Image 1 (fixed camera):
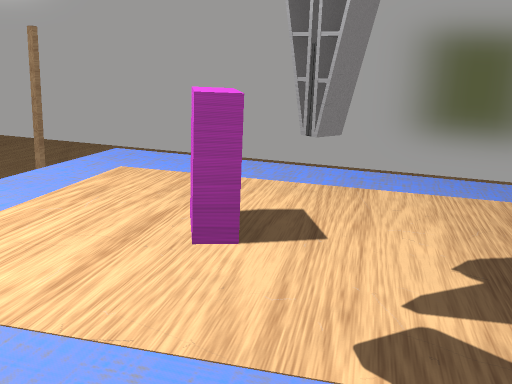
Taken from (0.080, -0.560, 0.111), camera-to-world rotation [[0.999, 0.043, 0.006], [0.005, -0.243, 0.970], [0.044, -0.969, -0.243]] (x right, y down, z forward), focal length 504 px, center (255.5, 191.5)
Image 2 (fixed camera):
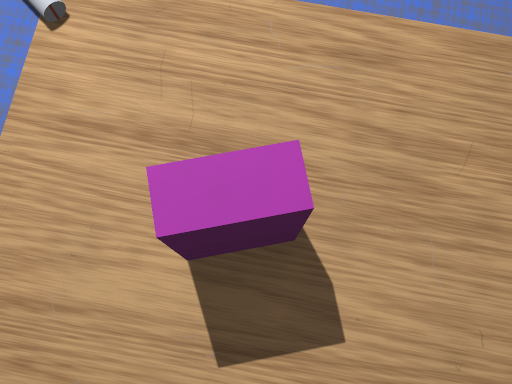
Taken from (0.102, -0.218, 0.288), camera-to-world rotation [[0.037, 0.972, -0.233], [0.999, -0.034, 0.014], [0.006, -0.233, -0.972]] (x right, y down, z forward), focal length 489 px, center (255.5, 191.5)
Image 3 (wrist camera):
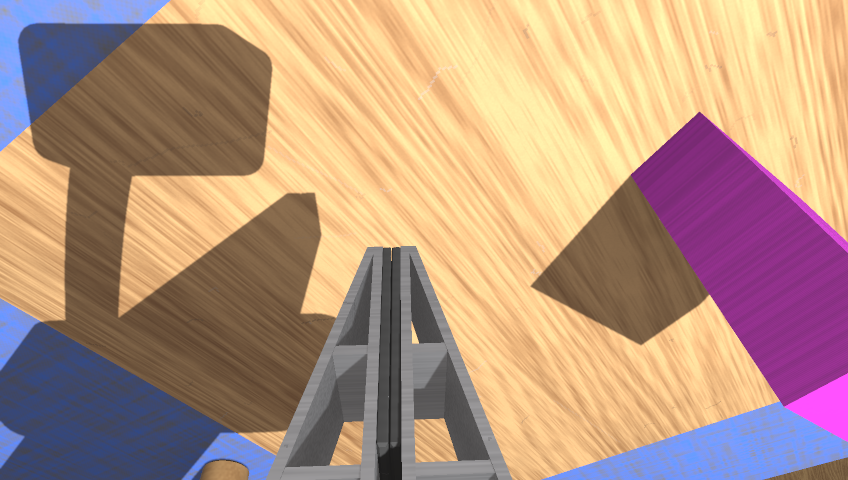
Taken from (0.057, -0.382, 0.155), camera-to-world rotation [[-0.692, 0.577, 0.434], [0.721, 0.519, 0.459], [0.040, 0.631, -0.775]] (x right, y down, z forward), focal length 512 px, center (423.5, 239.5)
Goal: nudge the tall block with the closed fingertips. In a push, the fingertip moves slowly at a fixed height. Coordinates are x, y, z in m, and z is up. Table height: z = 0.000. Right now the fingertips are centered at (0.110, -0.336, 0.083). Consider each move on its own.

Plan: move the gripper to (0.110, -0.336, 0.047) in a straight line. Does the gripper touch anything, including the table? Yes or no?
No

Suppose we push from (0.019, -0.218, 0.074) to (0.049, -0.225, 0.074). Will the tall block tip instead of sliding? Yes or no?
Yes

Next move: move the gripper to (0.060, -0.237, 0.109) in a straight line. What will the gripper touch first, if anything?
Nothing
